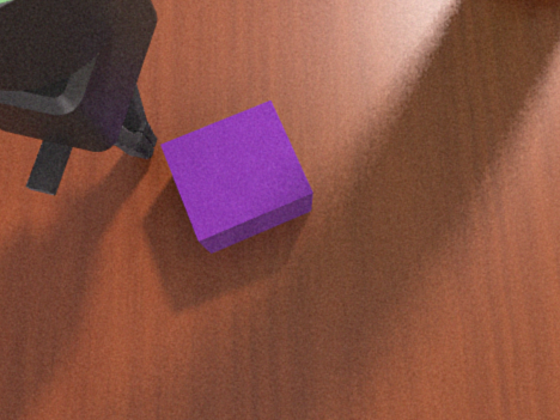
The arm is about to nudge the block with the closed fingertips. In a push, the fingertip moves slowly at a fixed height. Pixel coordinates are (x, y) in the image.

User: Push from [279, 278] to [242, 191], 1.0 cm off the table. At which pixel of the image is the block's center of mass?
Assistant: [240, 179]

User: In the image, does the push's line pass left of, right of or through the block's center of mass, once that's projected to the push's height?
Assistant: Through it

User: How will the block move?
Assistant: It slides along with almost no turn.
